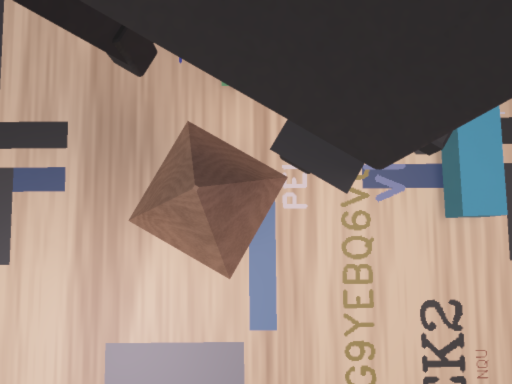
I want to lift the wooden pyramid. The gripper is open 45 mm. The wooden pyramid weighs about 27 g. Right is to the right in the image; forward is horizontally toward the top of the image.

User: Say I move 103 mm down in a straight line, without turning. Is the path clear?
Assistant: No
